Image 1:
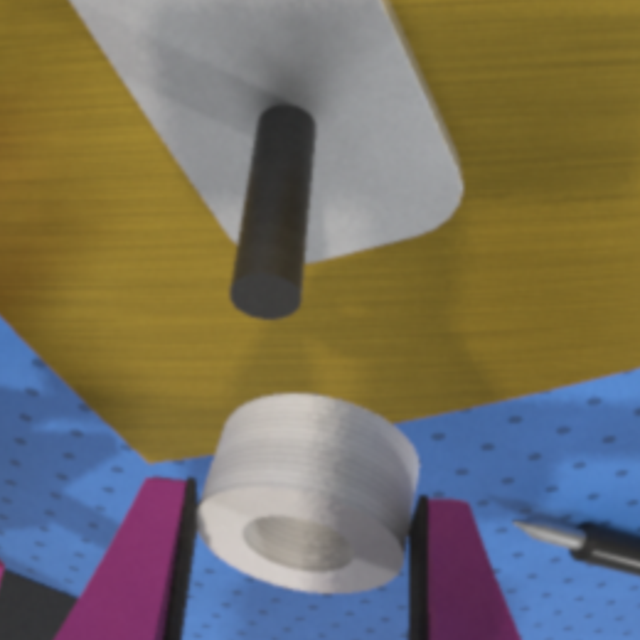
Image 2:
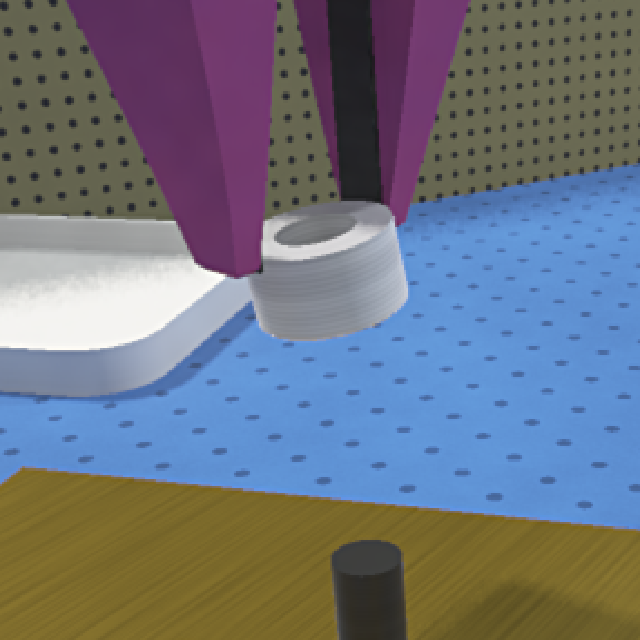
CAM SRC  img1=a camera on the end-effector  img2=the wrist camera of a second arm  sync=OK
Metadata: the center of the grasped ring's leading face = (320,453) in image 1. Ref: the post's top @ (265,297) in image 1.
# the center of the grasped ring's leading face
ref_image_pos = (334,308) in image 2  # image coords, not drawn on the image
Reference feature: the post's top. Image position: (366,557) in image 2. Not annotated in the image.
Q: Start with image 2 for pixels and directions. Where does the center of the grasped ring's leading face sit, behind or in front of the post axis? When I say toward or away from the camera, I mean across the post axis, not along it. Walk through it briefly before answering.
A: Image 2: leading end at (334,308), post at (366,557)
Image 1: leading end at (320,453), post at (265,297)
Let g be the gap along the axis, d the offset away from image 2's camera, and s the offset to the right in image 2
s ≈ -1.5 mm
In image 2 it looks 28.2 mm out along the axis: 0.86 g + 0.5 d = 28.2
In image 1 it looks 13.0 mm out along the axis: 0.77 g - 0.5 d + 0.39 s = 13.0
Solving: g = 25.6 mm, d = 12.3 mm
Final answer: Behind
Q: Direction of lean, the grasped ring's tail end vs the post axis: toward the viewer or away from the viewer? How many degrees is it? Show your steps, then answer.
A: Leading end at (334,308)
10 mm back along its center line: (313,224)
If it were straight, that would be at (327,221)
The difference has a component of 1.4 px toward the viewer
At about 2.47 px/mm, that's 1.4 / 2.47 = 0.6 mm
Its tail end leans asin(0.6 / 10) = 3° that way, so its leading end points away from the viewer
Final answer: Toward, 3°
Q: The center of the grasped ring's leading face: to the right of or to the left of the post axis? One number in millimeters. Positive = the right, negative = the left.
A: -1.5
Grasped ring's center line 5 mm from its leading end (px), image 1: (309,500)
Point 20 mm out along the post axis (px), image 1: (246,450)
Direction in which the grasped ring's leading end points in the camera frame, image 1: [0.19, -0.56, 0.80]
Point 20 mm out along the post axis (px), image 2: (354,394)
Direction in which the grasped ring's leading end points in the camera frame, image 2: [0.16, 0.85, 0.50]
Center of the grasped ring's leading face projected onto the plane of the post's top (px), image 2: (350,507)
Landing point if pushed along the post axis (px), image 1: (333,241)
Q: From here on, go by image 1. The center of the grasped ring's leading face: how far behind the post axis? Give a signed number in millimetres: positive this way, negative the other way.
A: -10.3
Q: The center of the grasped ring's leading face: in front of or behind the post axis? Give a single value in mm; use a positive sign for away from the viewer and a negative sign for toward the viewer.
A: -10.3
